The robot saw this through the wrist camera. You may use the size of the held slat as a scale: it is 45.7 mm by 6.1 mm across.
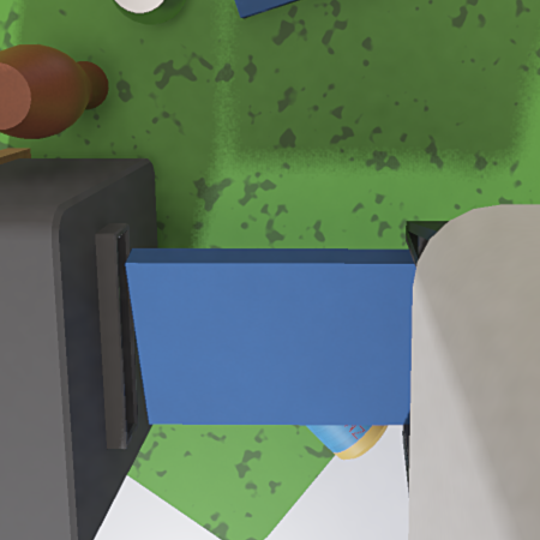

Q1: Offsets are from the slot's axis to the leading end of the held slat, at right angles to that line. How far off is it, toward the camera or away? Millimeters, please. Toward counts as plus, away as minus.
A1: +3.2 mm
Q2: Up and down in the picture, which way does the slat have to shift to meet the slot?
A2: Up
